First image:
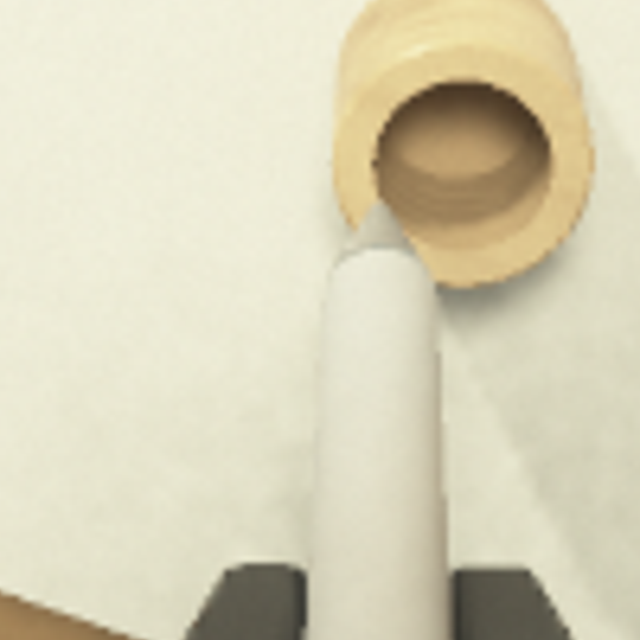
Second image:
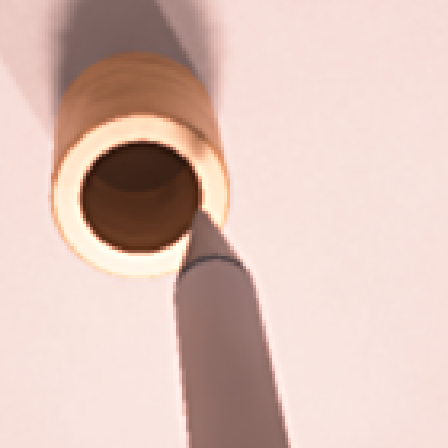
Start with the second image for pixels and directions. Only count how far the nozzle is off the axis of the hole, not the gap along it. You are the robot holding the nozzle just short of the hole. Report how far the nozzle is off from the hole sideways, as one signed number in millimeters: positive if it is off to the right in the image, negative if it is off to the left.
+5.4 mm
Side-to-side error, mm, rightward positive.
5.4 mm
